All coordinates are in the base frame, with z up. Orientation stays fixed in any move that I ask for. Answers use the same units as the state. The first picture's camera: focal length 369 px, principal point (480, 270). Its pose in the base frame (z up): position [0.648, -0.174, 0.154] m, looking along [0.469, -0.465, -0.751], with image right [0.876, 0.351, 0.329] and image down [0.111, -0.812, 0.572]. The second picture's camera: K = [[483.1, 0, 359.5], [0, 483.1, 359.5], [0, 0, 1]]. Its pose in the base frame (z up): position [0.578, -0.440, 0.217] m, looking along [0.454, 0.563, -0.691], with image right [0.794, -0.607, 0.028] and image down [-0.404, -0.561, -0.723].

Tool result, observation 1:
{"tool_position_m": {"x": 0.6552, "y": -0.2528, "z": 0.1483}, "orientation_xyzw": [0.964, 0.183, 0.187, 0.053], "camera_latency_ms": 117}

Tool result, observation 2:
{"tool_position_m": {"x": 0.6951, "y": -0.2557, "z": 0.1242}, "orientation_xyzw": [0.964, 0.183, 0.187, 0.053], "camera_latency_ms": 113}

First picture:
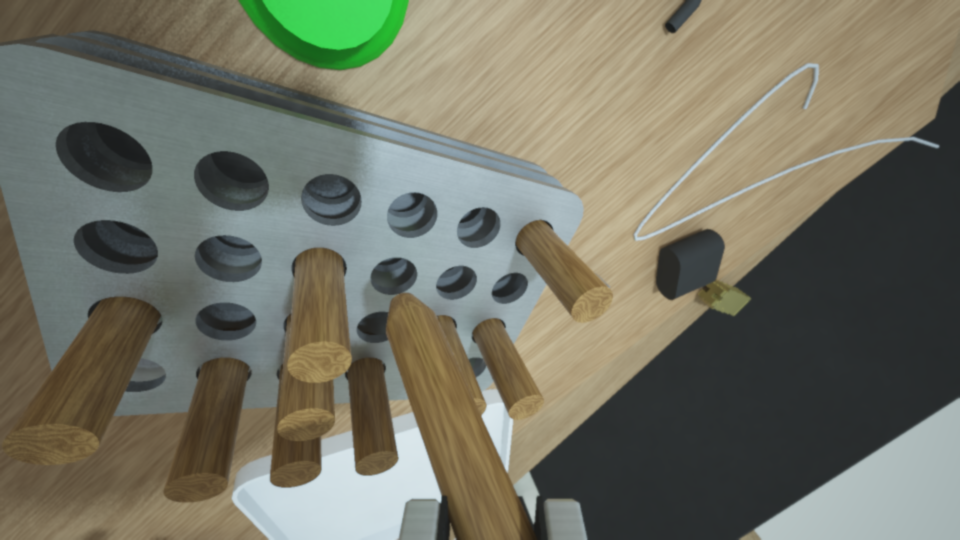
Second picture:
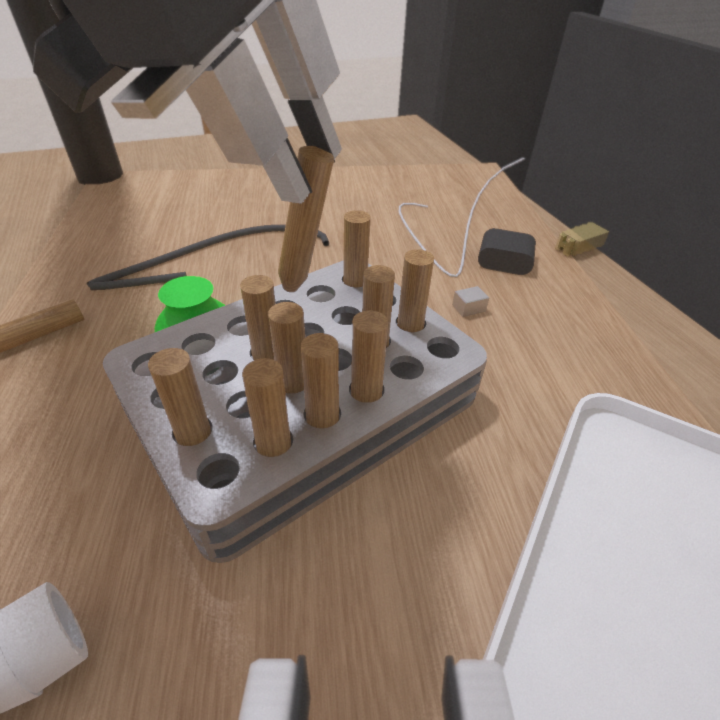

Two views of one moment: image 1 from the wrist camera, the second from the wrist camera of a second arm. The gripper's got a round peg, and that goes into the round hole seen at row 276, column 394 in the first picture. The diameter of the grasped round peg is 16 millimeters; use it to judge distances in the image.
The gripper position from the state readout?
{"x": 0.6951, "y": -0.2557, "z": 0.1242}

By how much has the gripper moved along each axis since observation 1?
{"x": 0.0399, "y": -0.0029, "z": -0.0241}

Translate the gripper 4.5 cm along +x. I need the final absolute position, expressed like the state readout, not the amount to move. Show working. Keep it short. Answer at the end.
Now at {"x": 0.6951, "y": -0.2557, "z": 0.1242}
Move by {"x": 0.0450, "y": 0.0000, "z": 0.0000}
x: 0.6951 + 0.0450 = 0.7401
y: -0.2557 + 0.0000 = -0.2557
z: 0.1242 + 0.0000 = 0.1242
So: {"x": 0.7401, "y": -0.2557, "z": 0.1242}
